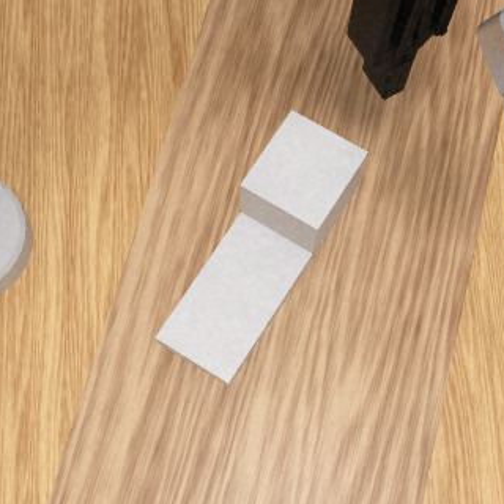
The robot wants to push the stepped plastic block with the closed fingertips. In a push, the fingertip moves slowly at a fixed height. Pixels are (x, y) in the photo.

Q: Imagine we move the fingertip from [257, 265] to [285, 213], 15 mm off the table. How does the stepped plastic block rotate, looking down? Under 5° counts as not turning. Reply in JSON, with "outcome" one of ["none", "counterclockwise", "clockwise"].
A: {"outcome": "none"}
